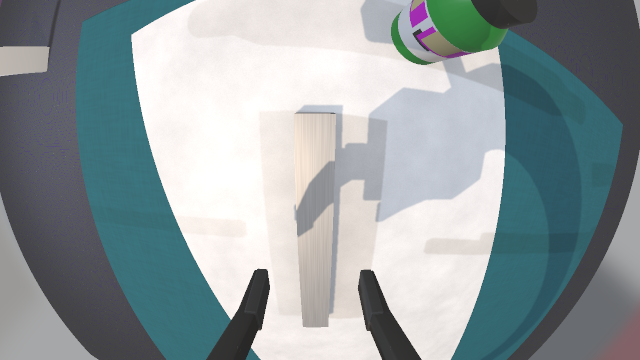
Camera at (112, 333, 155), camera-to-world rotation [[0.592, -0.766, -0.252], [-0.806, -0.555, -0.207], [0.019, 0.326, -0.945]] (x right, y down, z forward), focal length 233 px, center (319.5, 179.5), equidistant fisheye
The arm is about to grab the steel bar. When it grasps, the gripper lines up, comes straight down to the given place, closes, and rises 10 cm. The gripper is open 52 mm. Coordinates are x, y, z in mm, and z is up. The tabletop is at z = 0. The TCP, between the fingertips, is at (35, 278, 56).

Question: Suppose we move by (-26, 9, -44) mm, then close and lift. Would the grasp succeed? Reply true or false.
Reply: false
